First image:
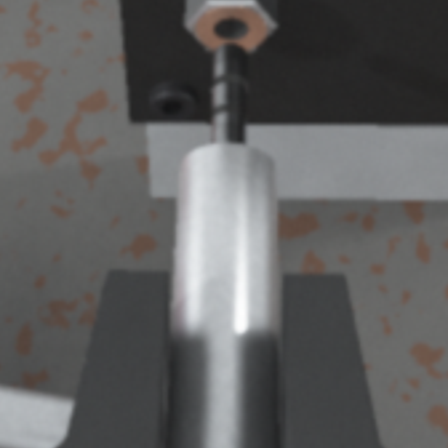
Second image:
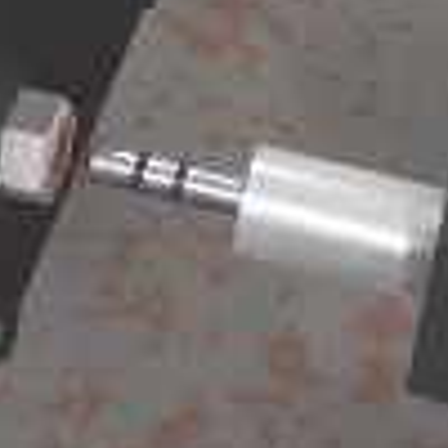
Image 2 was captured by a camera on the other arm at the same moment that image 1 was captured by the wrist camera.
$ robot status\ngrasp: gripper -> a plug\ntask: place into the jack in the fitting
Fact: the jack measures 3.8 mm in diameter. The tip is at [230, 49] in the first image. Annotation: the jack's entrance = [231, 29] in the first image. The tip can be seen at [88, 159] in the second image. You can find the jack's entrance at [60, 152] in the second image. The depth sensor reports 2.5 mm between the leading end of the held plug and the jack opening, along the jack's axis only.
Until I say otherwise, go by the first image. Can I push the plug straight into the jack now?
Yes. It's lined up and straight, so guide it straight in.
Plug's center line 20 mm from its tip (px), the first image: [227, 229]
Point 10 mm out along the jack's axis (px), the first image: [229, 109]
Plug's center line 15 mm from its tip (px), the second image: [258, 201]
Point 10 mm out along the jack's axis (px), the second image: [173, 177]
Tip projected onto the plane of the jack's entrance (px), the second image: [60, 153]
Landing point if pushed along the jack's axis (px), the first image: [231, 29]
